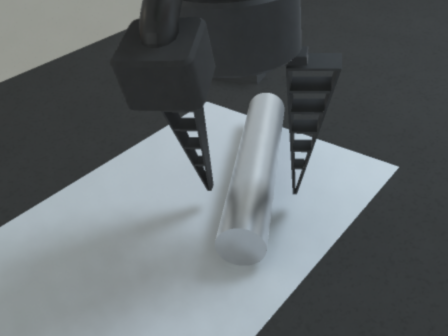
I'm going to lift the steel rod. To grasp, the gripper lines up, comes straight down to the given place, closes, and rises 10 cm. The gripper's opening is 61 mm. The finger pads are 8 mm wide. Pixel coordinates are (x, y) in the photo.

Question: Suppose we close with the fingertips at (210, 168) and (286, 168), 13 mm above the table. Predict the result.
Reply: It's held firmly, and lifts cleanly.
